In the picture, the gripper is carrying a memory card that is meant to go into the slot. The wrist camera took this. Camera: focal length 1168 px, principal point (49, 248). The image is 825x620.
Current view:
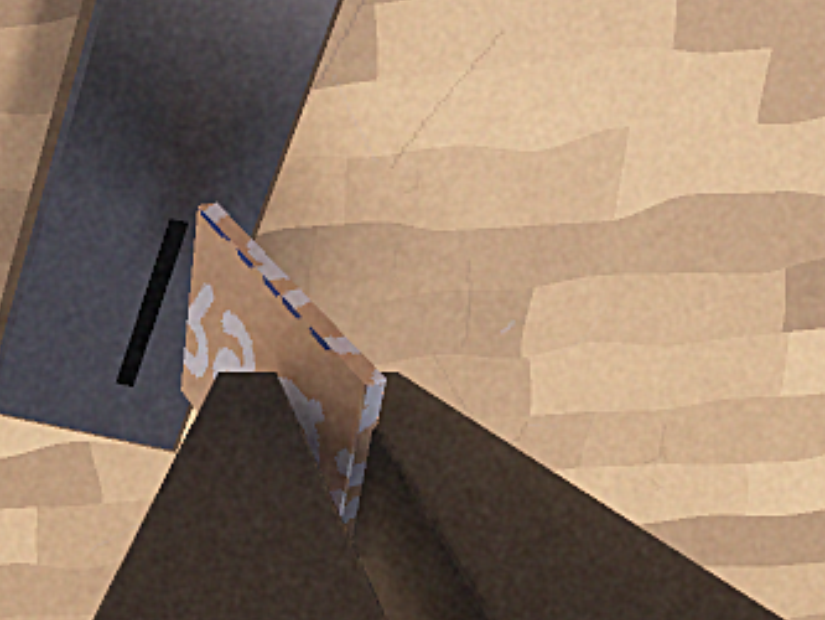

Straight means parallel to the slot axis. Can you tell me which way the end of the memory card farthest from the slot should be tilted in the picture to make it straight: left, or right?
Left

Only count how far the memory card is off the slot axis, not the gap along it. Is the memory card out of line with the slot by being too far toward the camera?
Yes

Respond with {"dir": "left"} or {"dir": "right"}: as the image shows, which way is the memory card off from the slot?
{"dir": "right"}

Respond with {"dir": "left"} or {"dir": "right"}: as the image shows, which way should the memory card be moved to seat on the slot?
{"dir": "left"}

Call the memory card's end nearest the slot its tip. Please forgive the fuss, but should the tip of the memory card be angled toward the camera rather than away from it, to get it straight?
No

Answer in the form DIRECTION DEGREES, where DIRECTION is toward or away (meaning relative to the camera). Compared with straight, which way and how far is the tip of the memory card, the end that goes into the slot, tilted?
toward 10

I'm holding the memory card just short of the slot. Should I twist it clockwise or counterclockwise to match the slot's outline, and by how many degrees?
Clockwise, 14 degrees.

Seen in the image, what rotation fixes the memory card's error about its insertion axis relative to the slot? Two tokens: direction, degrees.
clockwise 14

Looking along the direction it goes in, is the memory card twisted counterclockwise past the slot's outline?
Yes.
